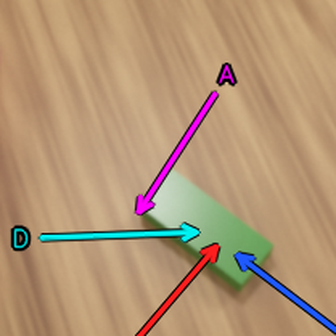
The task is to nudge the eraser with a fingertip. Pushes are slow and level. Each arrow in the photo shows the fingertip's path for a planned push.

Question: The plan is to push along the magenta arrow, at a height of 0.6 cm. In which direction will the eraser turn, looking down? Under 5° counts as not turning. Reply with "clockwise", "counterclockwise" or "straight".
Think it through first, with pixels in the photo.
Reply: The push goes from [214, 94] to [139, 211].
In the photo, it goes mostly down.
The center of mass is at [205, 229].
The push's line passes left of the center of mass.
Pushing down, left of the center of mass, turns it counterclockwise.
Answer: counterclockwise
